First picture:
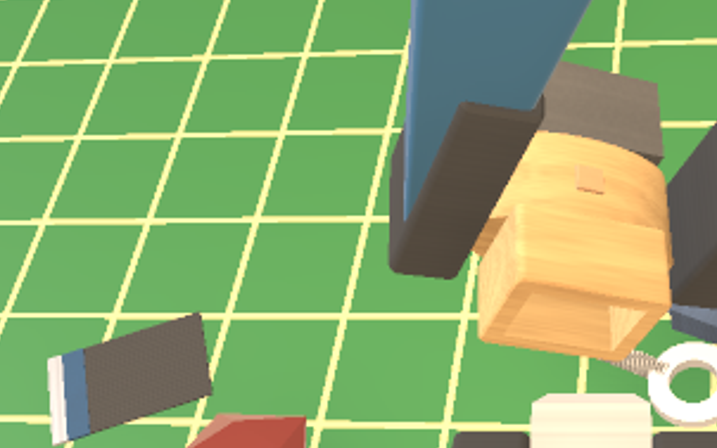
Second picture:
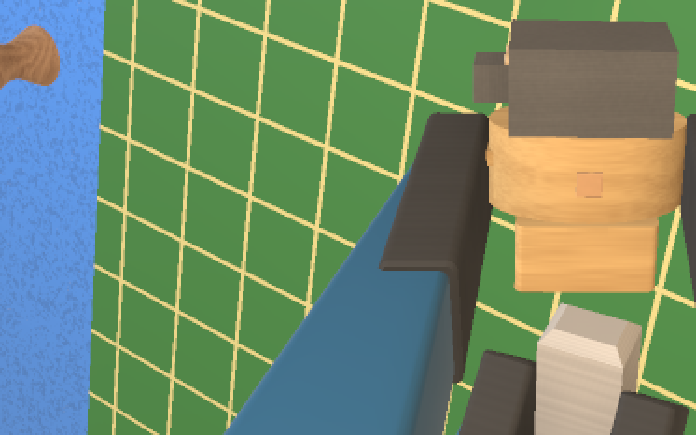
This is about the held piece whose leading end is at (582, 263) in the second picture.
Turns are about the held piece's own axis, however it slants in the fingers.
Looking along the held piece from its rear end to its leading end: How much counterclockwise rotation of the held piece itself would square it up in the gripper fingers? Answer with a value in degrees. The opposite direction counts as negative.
-3
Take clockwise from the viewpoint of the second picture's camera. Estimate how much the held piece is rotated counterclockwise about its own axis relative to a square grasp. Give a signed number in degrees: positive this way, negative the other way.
3
